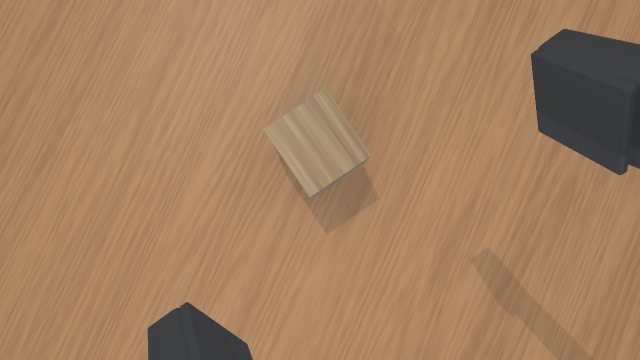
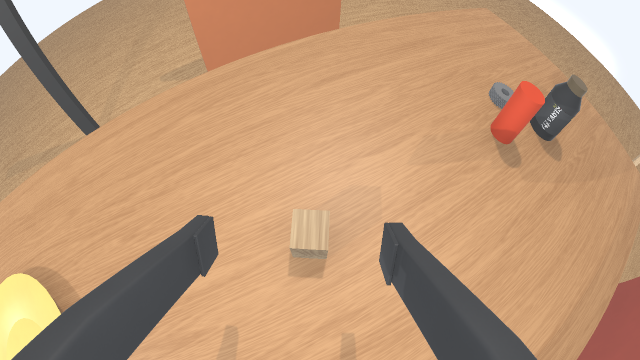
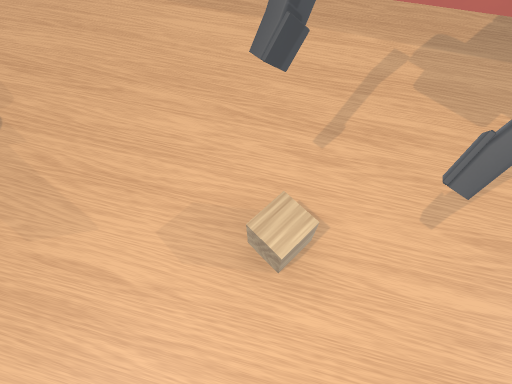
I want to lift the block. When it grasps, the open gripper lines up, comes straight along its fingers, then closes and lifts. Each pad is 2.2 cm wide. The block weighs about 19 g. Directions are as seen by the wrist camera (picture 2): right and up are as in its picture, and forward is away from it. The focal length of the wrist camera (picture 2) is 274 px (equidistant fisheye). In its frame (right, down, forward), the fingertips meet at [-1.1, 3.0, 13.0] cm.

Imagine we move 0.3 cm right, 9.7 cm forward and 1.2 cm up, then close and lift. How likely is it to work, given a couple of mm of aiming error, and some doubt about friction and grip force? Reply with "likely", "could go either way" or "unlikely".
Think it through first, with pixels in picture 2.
Open fingertips: [261, 199] and [359, 202]
Their height above the table: 2.6 cm
Way in: clear.
The fingers overlap it by 2.3 cm from their tips.
Width at the pads: 2.8 cm
Once gripped, the pads press on it head-on.
Weight: about 19 g
Center of mass: [310, 235]
The pads can hold that.
Answer: likely
